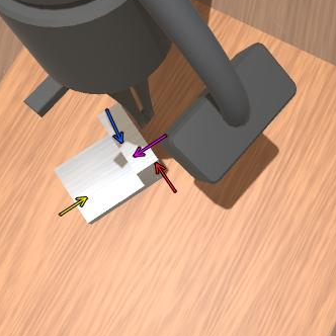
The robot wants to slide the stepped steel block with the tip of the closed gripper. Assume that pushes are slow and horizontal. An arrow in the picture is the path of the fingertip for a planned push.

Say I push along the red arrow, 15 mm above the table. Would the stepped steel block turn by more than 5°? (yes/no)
yes
